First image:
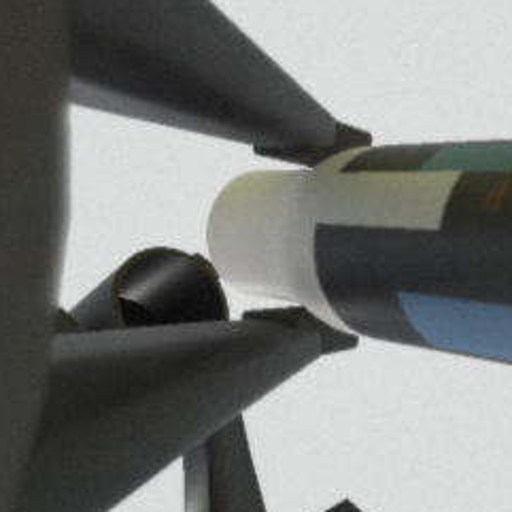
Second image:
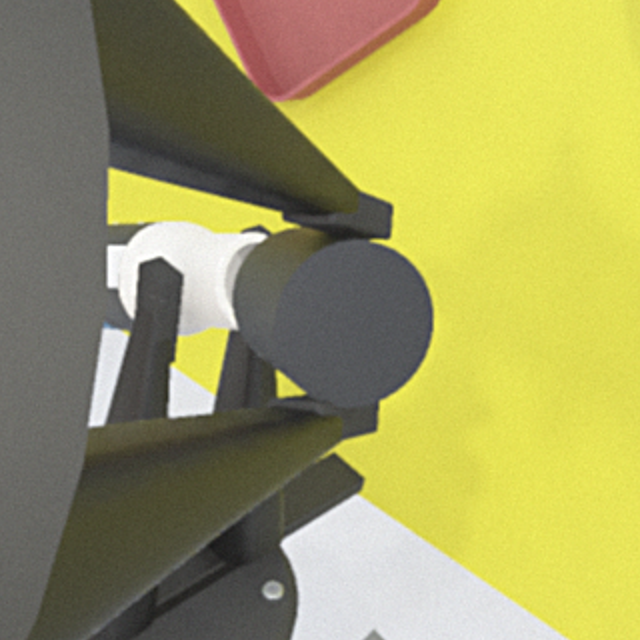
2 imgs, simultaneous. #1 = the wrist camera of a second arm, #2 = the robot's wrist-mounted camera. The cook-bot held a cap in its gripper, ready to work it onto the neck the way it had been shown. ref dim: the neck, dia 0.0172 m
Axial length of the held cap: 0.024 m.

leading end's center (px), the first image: [173, 306]
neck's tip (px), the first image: [259, 233]
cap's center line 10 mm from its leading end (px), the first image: [146, 326]
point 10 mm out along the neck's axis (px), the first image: [221, 230]
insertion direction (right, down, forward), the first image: [0.62, 0.04, -0.78]
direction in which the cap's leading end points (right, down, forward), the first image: [0.58, -0.39, -0.72]
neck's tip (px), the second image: [256, 282]
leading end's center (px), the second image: [301, 297]
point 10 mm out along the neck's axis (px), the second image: [294, 283]
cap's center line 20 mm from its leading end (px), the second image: [346, 319]
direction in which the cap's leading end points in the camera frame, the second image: [-0.35, -0.14, 0.93]
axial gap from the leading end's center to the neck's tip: 26.7 mm
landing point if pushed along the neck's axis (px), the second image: [196, 291]
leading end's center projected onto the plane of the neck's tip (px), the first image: [266, 325]
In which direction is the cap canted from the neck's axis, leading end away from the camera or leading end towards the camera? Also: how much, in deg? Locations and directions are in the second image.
away, 24.1 deg
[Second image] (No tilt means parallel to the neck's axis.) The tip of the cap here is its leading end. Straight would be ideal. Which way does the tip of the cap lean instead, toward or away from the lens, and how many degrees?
Away from the lens, 24.1°
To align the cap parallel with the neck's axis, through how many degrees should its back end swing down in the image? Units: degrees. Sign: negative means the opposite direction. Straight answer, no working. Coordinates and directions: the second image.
-6.8
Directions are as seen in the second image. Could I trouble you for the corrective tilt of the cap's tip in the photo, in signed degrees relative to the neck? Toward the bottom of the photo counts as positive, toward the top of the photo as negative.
+6.8°
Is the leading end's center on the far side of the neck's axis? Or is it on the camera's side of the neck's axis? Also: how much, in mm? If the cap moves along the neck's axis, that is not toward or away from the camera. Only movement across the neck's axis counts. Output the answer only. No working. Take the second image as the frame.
camera's side, 12.6 mm
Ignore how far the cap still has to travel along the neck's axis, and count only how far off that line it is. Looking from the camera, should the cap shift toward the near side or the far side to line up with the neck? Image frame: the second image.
Far side
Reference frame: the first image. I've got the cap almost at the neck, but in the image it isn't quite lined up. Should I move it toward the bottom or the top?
top
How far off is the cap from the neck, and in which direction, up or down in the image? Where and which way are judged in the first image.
12.3 mm down
